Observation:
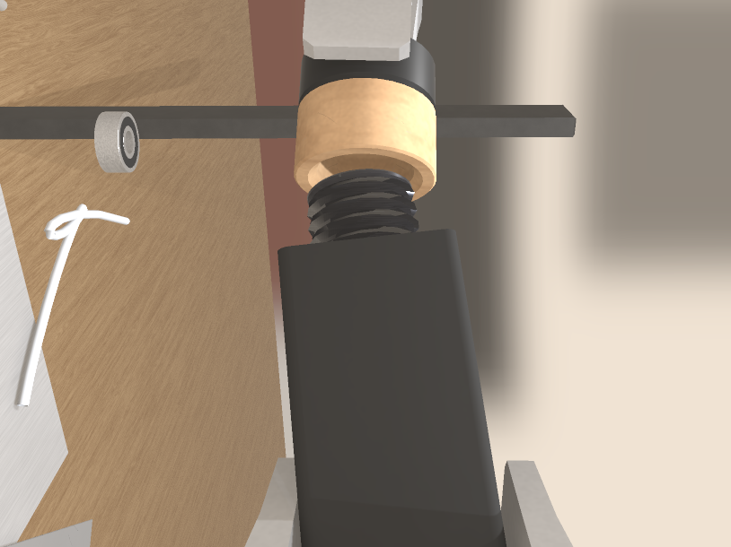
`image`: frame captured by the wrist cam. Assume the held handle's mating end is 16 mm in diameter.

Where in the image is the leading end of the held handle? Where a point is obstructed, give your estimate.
(359, 191)

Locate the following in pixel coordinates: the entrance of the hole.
(365, 180)

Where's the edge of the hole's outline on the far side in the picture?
(364, 200)

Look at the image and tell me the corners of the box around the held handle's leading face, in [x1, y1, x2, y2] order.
[309, 168, 408, 212]

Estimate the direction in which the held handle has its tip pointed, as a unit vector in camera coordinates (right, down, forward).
[-0.13, -0.93, 0.36]

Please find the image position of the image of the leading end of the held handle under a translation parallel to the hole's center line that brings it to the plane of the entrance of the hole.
(361, 131)

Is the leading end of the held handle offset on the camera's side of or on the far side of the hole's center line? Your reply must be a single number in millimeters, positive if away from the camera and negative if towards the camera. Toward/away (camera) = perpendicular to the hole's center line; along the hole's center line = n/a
-17.2

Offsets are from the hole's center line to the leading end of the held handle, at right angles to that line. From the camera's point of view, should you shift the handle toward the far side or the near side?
The far side

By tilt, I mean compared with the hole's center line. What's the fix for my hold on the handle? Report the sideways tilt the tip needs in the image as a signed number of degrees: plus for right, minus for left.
8°

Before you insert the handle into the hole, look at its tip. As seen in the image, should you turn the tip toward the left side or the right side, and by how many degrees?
The right side, 8 degrees

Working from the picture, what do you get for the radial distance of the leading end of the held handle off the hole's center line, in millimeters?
17.3
